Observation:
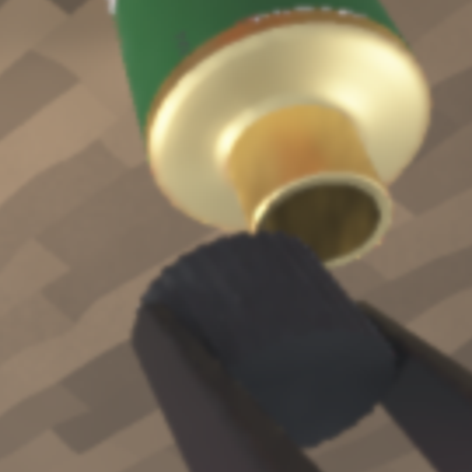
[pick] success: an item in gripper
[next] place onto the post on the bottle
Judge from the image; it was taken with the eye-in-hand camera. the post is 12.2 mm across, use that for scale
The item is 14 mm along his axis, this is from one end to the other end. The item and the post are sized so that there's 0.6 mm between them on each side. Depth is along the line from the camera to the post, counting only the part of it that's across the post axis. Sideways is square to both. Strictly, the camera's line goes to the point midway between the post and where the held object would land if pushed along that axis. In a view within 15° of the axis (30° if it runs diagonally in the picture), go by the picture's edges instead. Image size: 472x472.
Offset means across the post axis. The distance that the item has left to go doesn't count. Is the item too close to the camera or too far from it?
Too far
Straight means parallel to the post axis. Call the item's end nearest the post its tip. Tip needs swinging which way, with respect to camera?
Away from the camera.
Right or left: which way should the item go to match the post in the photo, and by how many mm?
Right, 10.1 mm
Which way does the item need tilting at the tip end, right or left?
Right
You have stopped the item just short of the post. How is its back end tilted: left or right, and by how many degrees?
Right, 12°
